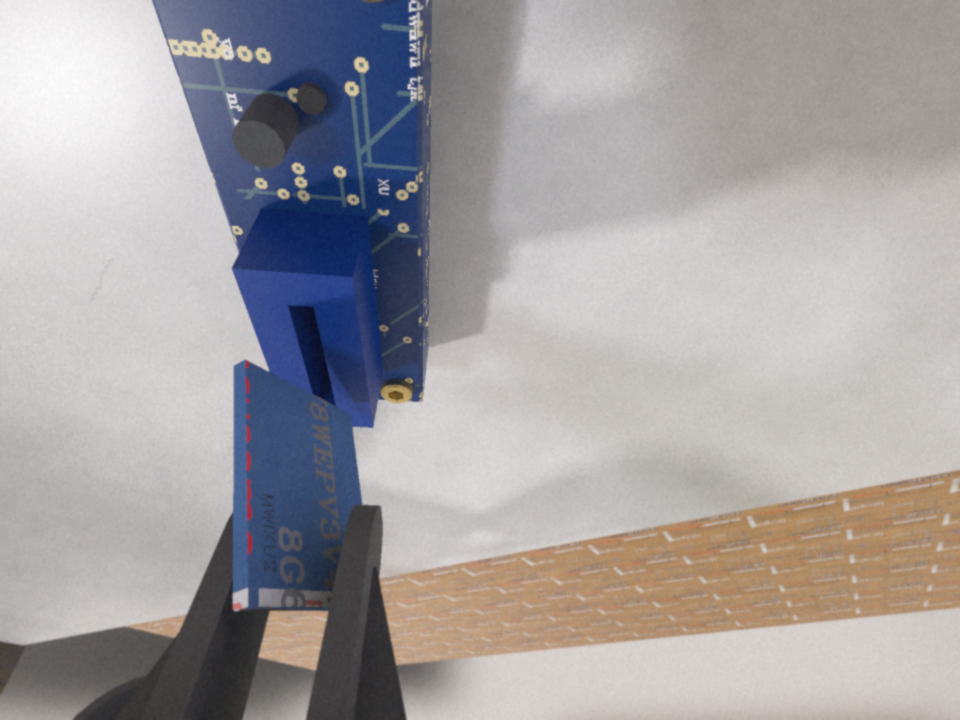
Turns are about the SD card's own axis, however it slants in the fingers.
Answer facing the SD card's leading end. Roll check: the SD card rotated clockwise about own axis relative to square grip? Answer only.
Yes

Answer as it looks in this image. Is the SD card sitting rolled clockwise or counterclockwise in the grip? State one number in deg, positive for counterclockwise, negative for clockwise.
29.0

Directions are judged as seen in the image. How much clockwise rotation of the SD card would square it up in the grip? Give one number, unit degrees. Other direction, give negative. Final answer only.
29.0
